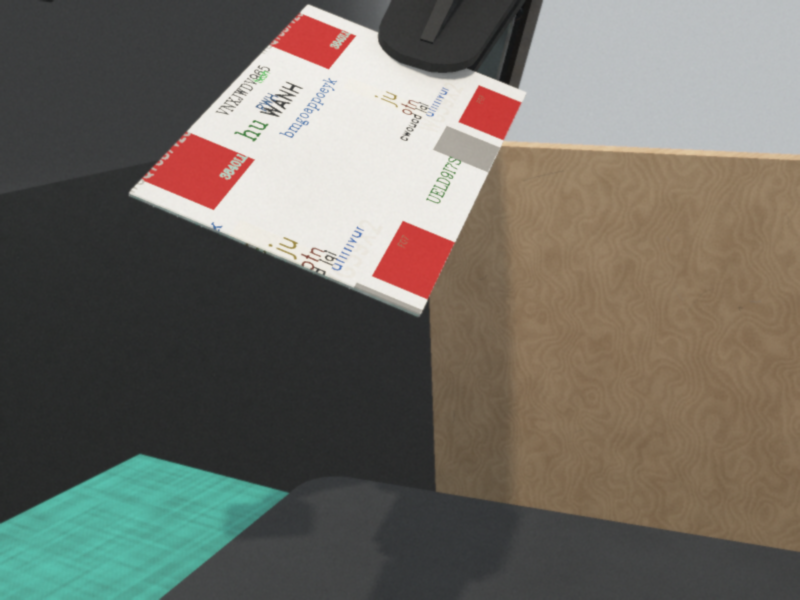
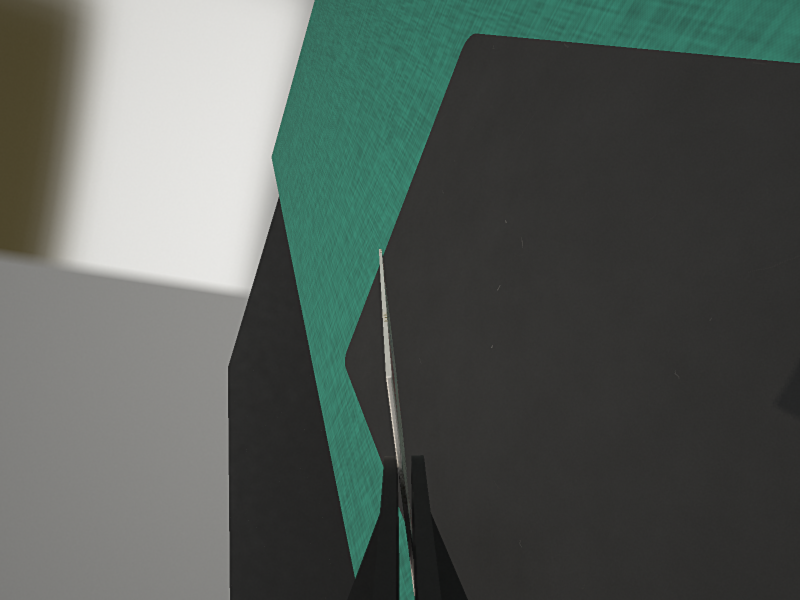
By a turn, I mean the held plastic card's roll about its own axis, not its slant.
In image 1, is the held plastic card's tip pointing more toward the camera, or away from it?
toward
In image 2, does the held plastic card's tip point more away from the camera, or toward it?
away
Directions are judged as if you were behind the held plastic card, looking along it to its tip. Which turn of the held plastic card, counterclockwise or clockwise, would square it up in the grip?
clockwise
